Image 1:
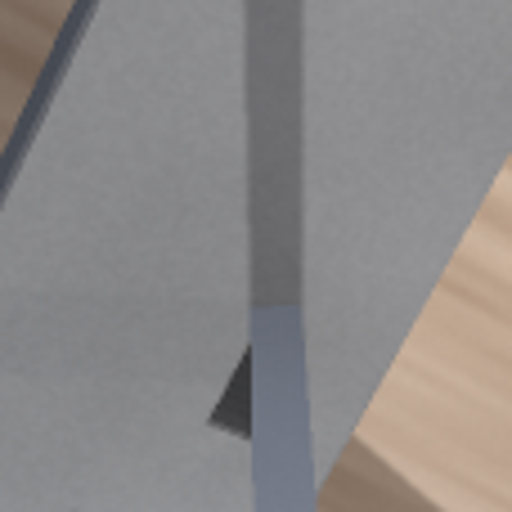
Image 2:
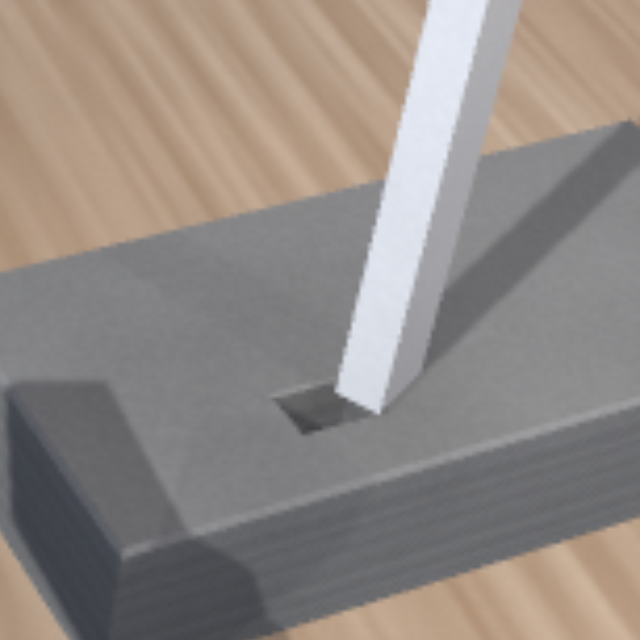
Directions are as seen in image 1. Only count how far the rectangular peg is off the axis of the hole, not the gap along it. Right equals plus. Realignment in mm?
-2.1 mm

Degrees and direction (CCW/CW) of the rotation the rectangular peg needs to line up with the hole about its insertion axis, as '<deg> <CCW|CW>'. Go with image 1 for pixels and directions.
28.1 CW

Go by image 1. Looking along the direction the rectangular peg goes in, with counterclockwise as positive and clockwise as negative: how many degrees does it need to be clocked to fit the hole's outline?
-28.1°

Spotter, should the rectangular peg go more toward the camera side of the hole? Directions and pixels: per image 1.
No

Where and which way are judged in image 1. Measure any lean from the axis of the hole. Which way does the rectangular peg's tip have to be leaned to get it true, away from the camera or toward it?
Toward
